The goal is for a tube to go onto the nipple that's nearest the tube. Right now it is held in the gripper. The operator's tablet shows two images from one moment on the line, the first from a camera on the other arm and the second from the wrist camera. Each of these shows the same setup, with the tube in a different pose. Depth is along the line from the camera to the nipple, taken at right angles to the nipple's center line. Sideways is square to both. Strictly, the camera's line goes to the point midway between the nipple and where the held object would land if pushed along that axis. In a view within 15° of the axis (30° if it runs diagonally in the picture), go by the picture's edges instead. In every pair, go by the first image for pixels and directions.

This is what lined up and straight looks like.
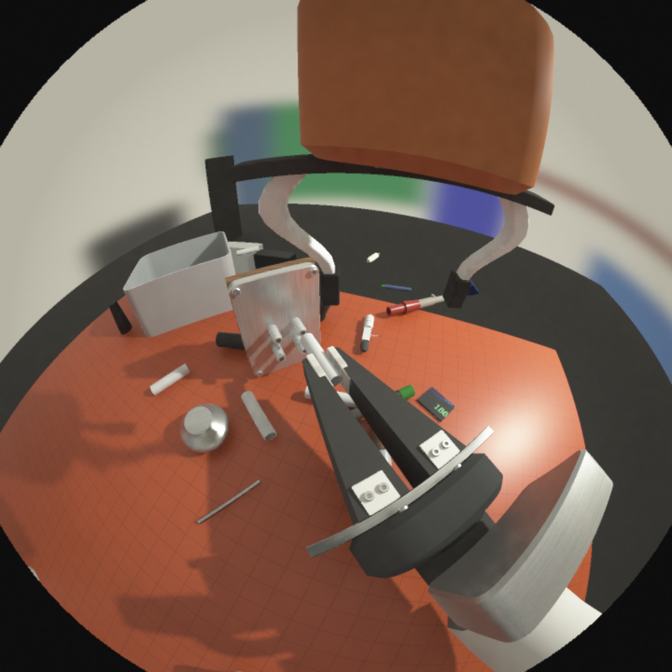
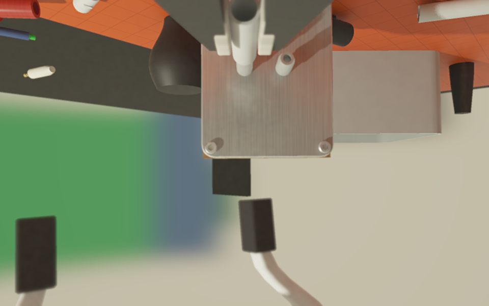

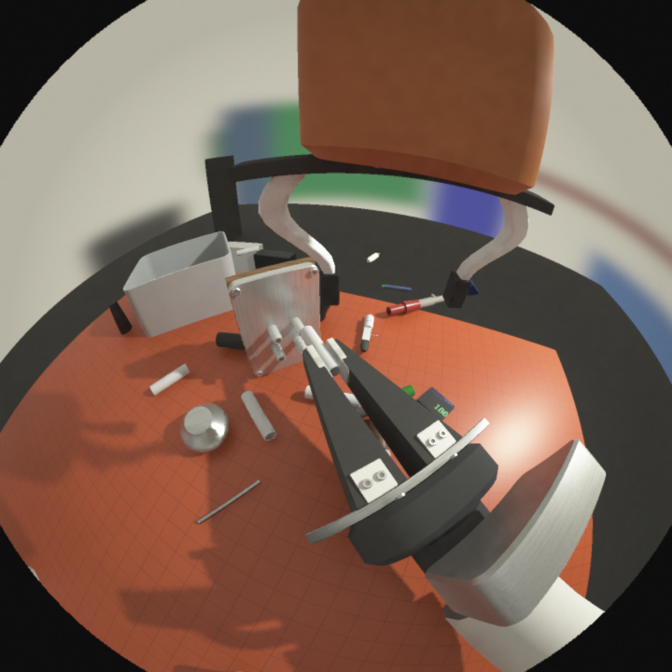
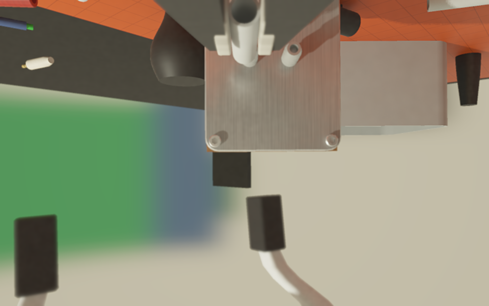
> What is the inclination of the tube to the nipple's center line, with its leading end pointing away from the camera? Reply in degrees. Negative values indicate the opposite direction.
0.0
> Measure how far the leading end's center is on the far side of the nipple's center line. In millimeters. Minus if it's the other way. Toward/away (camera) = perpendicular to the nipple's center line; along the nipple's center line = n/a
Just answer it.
-1.1
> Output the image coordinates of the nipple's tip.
(302, 333)
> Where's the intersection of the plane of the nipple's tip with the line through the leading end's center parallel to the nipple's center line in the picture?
(305, 330)
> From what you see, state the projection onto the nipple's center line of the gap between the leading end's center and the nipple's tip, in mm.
1.4 mm
